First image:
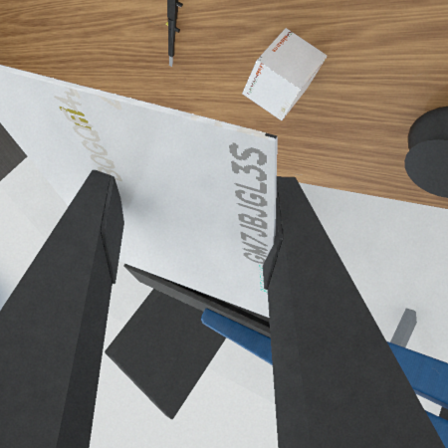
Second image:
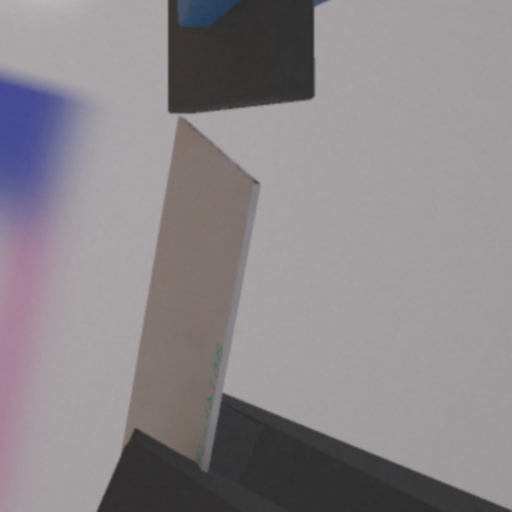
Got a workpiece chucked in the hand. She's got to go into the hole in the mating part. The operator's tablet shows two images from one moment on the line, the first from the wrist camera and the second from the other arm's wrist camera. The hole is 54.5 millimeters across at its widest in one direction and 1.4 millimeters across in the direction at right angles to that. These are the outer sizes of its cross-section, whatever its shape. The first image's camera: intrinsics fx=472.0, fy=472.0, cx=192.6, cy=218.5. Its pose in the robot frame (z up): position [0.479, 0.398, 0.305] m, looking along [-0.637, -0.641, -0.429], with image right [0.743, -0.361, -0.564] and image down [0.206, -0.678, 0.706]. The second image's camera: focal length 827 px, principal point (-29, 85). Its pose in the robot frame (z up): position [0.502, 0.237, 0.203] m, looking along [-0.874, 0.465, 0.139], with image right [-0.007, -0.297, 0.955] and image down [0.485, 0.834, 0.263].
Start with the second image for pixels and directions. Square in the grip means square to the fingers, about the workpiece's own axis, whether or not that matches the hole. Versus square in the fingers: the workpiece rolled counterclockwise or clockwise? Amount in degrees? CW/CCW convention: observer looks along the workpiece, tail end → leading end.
Clockwise, 22 degrees
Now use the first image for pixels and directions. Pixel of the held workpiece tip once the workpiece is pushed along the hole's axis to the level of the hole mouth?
(187, 287)
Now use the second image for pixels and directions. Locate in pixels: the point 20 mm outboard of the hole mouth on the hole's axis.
(225, 242)
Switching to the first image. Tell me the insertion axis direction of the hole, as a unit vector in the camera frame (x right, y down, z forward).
[0.03, 0.26, 0.96]
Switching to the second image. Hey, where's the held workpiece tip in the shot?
(211, 142)
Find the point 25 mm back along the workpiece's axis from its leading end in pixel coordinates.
(185, 291)
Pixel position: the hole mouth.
(224, 108)
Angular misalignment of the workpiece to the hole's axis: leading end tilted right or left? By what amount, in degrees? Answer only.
Right, 10 degrees
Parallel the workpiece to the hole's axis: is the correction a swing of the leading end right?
No
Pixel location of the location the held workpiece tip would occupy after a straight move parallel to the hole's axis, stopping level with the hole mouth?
(211, 110)
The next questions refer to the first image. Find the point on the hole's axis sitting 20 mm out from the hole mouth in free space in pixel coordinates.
(209, 289)
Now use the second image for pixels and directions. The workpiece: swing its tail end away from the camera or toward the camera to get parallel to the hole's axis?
Toward
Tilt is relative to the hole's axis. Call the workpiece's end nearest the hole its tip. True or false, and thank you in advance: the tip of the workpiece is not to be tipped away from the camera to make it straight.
False
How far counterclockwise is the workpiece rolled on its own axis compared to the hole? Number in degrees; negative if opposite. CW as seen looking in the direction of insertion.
2
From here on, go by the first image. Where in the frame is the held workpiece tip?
(187, 285)
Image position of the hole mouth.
(209, 297)
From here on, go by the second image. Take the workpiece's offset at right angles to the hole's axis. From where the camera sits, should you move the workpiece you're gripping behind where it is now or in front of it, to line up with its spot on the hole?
In front
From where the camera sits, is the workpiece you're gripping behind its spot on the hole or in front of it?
Behind
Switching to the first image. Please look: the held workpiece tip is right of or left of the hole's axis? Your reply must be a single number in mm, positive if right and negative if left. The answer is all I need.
-6.6
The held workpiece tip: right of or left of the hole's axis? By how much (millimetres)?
Left, 6.6 mm
